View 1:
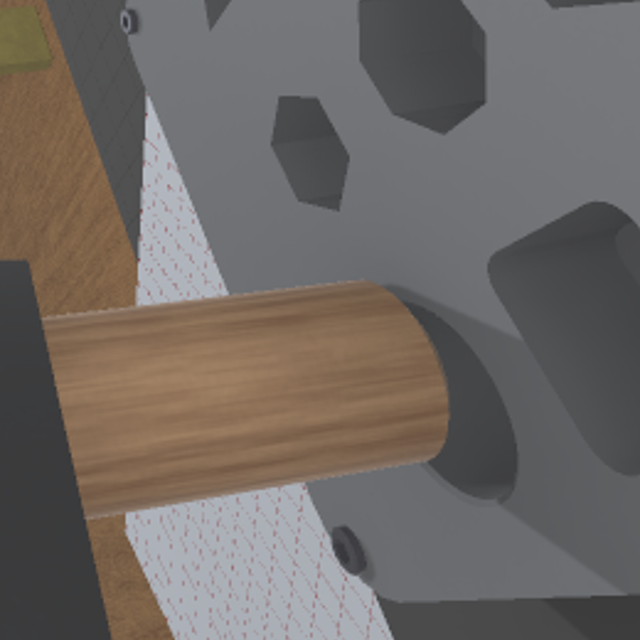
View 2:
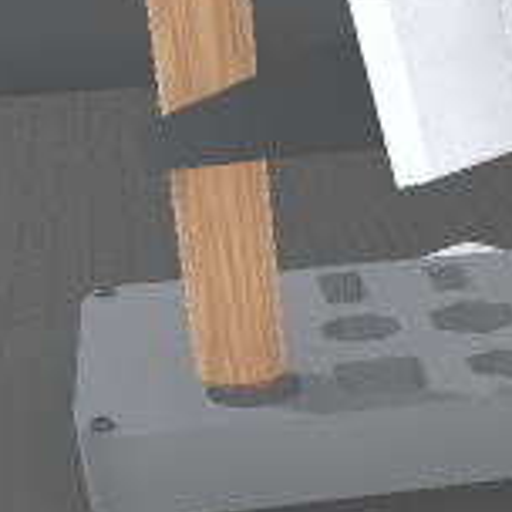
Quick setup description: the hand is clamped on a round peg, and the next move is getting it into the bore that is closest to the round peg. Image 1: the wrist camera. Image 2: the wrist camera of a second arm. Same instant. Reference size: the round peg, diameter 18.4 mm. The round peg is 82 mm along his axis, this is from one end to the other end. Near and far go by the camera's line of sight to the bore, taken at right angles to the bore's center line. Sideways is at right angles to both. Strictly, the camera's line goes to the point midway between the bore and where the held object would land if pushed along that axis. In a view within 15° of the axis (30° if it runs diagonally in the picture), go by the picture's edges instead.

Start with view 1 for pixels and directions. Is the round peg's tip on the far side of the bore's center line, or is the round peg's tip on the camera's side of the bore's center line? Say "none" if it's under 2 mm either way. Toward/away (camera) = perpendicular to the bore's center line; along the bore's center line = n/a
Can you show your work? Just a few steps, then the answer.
View 1: leading end at (399, 364), bore at (436, 398)
View 2: leading end at (242, 379), bore at (255, 388)
Let g be the gap along the axis, d the offset away from view 1's camera, and s the offset downward in view 1
s ≈ -4.0 mm
In view 1 it looks 2.0 mm out along the axis: 0.81 g + 0.59 d + 0.01 s = 2.0
In view 2 it looks -2.5 mm across the axis (right is positive): -1.0 d - 0.03 s = -2.5
Solving: g = 0.6 mm, d = 2.6 mm
Final answer: far side
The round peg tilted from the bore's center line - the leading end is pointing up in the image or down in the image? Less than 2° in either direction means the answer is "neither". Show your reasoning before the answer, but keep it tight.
Leading end at (399, 364)
30 mm back along its center line: (162, 398)
If it were straight, that would be at (168, 419)
The difference has a component of 22.1 px up in the image
At about 11.11 px/mm, that's 22.1 / 11.11 = 2.0 mm
Its tail end leans asin(2.0 / 30) = 4° that way, so its leading end points down in the image
Final answer: down
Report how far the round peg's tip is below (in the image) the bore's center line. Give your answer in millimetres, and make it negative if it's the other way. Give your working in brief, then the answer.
Leading end at (399, 364), bore at (436, 398)
Gap along the axis ≈ 0.6 mm
Pushed straight in, it lands at (404, 363)
Its miss has a component of 43.4 px up in the image
Scale that way ≈ 10.99 px/mm
Offset = 43.4 / 10.99 = 3.9 mm
Final answer: -3.9
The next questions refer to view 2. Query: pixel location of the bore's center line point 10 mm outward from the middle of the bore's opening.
(250, 341)
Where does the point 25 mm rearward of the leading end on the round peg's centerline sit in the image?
(228, 257)
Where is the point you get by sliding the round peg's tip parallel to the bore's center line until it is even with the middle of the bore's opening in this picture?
(243, 382)
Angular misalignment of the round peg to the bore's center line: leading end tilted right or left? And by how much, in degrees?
1° left
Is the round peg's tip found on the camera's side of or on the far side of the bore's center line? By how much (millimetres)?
4.0 mm to the far side
